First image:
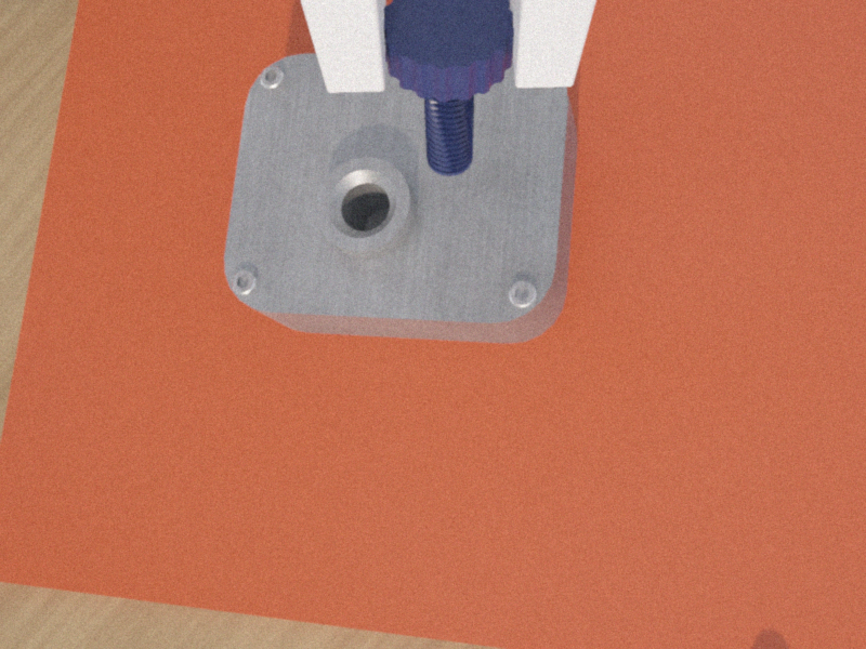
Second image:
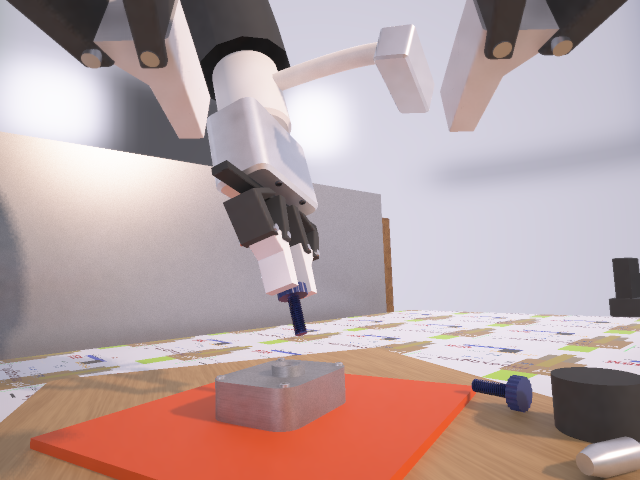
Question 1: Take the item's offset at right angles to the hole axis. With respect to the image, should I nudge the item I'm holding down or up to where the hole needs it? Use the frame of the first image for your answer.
down
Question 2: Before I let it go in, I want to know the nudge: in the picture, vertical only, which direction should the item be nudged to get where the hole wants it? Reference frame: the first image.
Down
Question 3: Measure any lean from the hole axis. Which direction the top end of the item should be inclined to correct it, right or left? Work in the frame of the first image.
It should be inclined to the left.
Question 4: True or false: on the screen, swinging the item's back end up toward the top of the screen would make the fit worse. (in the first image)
True
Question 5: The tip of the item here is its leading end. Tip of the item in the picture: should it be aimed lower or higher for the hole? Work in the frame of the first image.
higher
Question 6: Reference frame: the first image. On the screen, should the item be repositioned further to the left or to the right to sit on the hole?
It should be repositioned further to the left.
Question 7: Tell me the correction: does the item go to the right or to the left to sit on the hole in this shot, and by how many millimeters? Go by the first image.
To the left, 19.7 millimeters
